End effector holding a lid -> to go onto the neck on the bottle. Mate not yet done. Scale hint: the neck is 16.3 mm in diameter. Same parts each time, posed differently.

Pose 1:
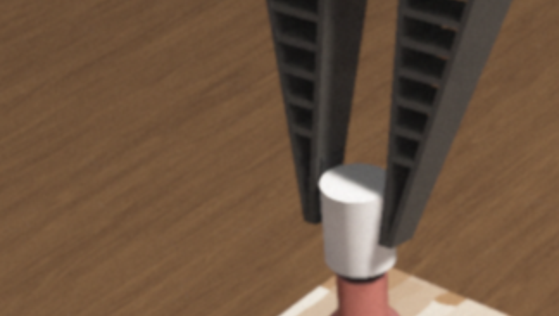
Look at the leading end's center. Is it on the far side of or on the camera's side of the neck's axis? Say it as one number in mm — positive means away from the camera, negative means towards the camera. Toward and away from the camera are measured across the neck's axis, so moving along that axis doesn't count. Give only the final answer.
0.0
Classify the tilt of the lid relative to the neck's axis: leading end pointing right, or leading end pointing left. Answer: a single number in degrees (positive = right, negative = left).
0
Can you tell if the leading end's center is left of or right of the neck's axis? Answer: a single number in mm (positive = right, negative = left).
0.0
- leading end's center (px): (360, 257)
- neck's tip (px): (361, 269)

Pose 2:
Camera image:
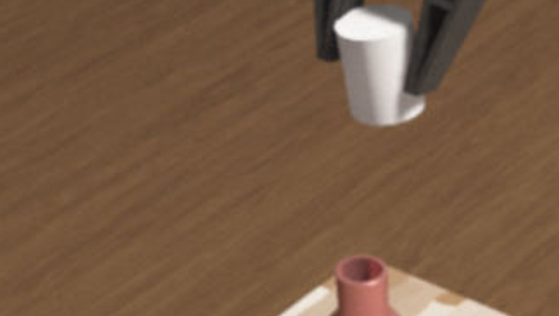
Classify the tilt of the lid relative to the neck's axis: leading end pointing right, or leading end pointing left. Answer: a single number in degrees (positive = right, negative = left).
7
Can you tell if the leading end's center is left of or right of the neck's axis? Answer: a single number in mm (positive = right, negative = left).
10.2
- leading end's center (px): (388, 107)
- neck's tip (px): (361, 269)

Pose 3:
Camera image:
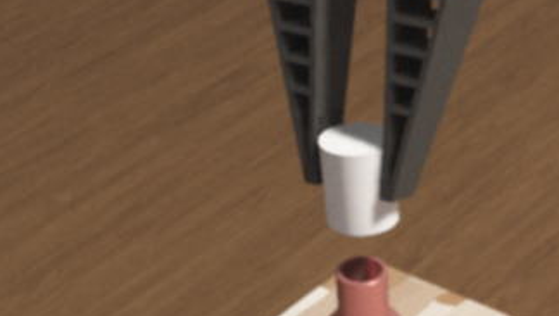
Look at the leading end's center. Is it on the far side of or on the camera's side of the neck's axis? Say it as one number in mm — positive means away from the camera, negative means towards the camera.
4.8
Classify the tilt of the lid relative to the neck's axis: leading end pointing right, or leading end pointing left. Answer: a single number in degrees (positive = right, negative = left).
2
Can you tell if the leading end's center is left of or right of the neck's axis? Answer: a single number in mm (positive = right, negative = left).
1.4
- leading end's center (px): (363, 218)
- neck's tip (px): (361, 269)

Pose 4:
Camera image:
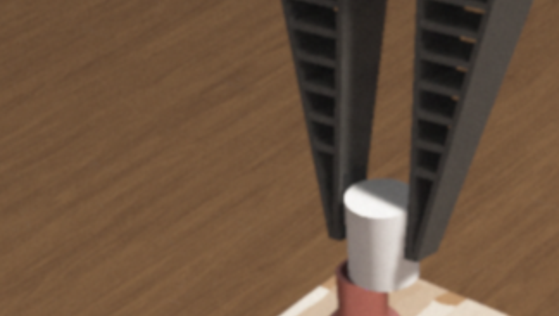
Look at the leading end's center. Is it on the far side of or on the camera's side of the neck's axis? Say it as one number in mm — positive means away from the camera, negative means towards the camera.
-2.1
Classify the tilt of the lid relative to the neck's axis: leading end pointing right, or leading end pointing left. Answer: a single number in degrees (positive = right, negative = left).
0
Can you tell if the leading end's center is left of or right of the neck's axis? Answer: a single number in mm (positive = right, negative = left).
7.1
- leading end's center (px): (384, 272)
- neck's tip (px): (361, 269)

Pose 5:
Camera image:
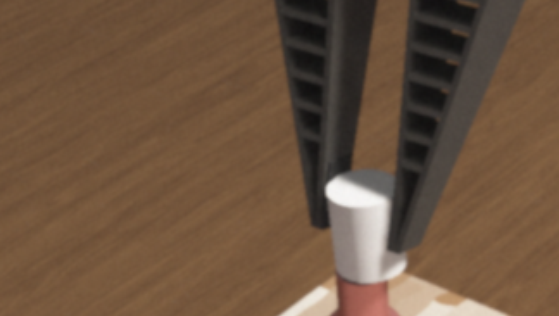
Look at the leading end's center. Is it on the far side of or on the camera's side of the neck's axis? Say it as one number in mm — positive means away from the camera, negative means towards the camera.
-2.0
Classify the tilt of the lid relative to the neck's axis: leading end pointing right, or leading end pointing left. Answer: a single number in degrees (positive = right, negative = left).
3
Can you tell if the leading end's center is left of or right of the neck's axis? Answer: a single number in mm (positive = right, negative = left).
3.2
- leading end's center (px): (371, 263)
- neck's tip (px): (361, 269)

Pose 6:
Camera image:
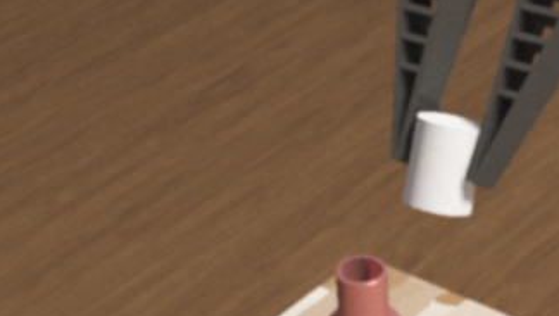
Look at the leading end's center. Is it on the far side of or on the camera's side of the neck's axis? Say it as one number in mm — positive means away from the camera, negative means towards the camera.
15.5
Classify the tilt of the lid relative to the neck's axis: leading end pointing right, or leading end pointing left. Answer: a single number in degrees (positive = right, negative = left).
-12
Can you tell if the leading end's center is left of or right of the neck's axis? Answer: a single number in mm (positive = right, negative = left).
24.1
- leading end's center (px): (436, 206)
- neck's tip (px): (361, 269)

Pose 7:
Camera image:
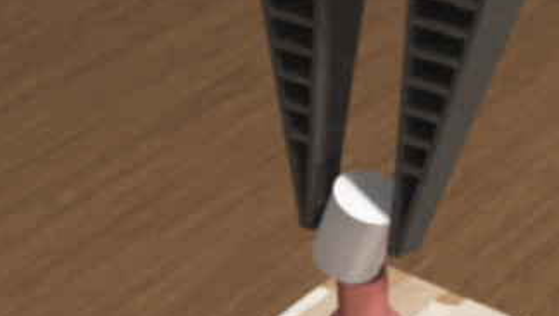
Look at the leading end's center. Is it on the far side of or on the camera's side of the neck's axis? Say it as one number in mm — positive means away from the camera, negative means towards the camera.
1.2
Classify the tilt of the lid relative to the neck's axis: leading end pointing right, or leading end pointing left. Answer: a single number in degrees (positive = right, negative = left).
-17
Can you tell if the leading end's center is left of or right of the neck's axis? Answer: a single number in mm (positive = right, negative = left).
-4.5
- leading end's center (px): (346, 257)
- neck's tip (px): (361, 269)
